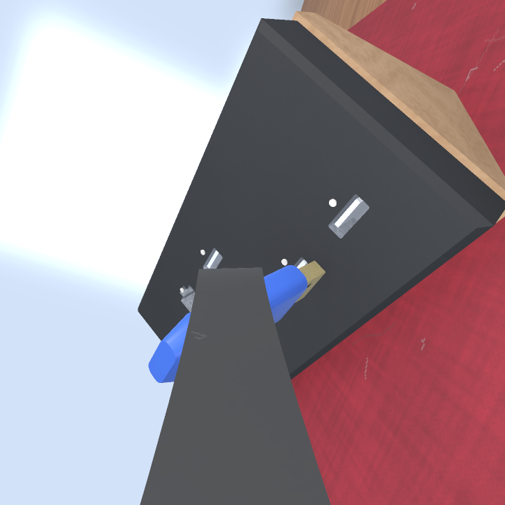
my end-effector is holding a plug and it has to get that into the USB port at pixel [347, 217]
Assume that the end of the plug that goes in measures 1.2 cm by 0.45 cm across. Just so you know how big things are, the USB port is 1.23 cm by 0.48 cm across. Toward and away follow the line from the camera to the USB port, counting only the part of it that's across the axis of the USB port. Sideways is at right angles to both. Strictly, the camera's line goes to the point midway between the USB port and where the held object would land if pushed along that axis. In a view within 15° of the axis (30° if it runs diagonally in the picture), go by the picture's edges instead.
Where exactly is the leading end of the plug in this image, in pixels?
[309, 279]
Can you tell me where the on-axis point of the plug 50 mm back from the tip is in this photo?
[165, 360]
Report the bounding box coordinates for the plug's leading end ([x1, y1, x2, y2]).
[293, 259, 326, 297]
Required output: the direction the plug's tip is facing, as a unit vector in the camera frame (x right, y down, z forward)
[0.65, -0.26, 0.72]
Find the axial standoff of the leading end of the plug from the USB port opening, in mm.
3.0 mm
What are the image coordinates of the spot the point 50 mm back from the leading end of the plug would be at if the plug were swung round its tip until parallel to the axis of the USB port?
[171, 385]
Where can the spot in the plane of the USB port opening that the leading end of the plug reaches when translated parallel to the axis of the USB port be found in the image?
[314, 275]
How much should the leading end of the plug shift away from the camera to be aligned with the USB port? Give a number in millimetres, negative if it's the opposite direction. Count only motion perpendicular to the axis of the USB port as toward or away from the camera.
-20.2
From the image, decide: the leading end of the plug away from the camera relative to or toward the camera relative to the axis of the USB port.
Away
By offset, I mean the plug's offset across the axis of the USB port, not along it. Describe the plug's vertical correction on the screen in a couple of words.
Move it up
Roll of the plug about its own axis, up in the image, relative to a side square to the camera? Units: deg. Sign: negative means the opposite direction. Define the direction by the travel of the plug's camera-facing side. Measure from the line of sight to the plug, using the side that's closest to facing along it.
16.2
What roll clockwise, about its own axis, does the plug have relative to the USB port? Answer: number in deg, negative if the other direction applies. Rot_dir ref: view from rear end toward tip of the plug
-3.3
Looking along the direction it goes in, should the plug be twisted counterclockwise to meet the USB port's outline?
No.
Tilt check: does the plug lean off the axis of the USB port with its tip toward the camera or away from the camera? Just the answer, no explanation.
Away
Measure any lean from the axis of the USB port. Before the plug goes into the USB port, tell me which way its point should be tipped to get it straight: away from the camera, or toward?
Toward
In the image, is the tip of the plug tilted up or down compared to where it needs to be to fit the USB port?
down
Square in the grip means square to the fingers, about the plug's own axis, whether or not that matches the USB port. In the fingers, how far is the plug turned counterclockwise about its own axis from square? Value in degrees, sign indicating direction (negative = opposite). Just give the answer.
-27.1
